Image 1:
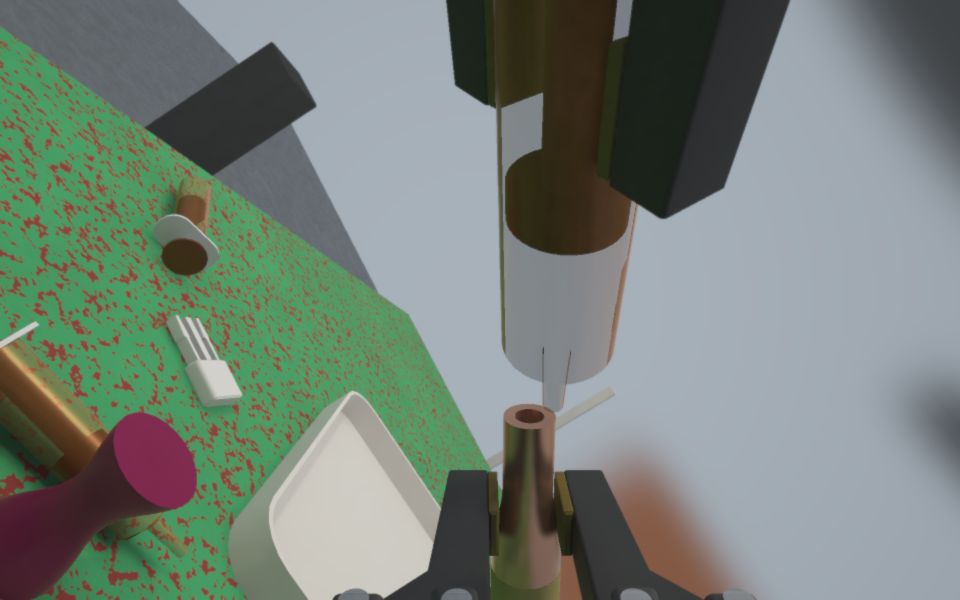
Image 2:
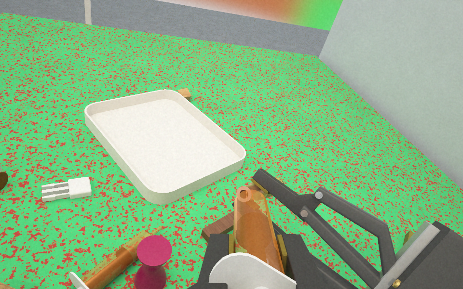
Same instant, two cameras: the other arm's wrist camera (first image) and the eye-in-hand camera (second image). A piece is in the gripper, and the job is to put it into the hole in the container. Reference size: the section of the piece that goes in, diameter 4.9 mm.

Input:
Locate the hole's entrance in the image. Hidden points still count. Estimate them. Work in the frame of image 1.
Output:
(529, 416)

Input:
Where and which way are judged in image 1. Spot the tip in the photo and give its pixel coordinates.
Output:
(553, 404)

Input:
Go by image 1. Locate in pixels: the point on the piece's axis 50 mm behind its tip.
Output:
(568, 180)

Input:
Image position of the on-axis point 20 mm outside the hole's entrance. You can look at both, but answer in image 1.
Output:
(532, 319)

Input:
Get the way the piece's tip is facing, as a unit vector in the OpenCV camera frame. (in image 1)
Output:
[0.04, 0.71, 0.70]

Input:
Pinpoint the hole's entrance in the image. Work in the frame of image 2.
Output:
(243, 194)

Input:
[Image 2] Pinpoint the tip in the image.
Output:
(248, 192)

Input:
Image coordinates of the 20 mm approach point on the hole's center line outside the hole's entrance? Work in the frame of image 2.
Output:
(232, 197)

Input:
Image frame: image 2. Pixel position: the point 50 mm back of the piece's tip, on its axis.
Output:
(254, 234)

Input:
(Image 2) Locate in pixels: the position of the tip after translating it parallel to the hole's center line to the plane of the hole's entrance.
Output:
(250, 191)

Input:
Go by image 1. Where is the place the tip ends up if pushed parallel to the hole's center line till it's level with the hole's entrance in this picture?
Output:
(552, 422)

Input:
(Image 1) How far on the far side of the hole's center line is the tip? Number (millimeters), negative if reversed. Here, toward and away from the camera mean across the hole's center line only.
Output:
-2

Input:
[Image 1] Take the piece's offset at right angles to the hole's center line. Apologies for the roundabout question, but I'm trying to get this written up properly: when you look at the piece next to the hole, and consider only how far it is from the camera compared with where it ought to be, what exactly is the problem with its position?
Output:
It's too close to the camera

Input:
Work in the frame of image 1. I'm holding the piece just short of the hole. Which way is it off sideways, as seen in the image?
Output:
Right.

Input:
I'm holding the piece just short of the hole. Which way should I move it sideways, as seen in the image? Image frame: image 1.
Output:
Left.

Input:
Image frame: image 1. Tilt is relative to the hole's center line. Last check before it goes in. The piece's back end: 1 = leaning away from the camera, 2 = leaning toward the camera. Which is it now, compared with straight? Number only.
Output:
2

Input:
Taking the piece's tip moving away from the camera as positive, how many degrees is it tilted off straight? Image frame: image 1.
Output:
27°
